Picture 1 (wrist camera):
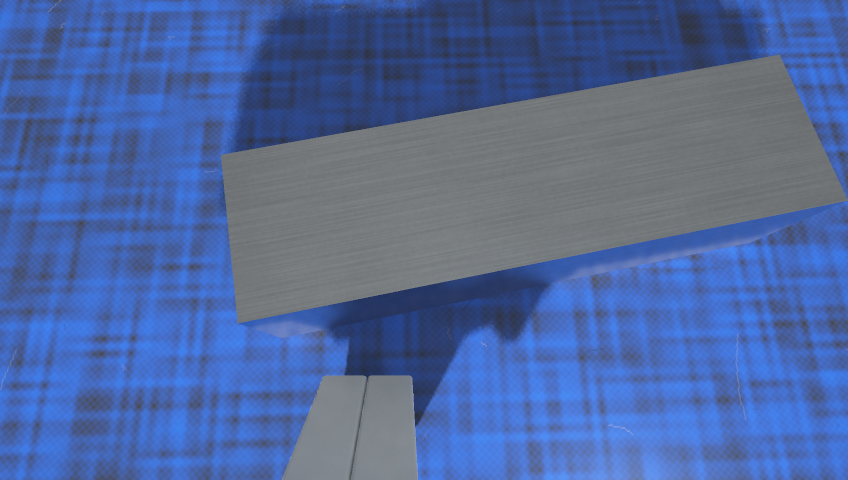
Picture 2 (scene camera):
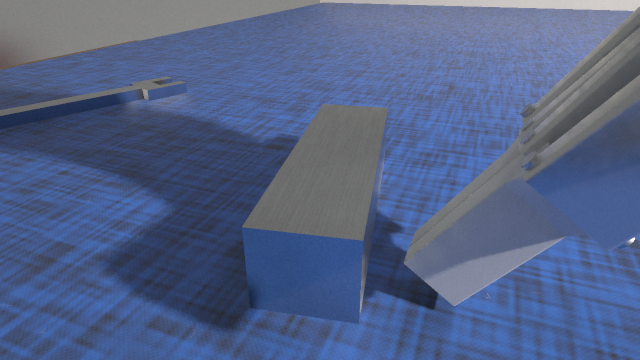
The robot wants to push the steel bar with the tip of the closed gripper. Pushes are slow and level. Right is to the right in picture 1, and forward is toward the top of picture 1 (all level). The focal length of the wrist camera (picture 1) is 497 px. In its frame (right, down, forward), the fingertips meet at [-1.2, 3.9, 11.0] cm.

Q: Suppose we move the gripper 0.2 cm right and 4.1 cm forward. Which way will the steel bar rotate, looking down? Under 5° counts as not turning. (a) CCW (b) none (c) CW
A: c

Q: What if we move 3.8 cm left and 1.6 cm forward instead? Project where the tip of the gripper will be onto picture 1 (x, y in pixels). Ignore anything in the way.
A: [204, 343]
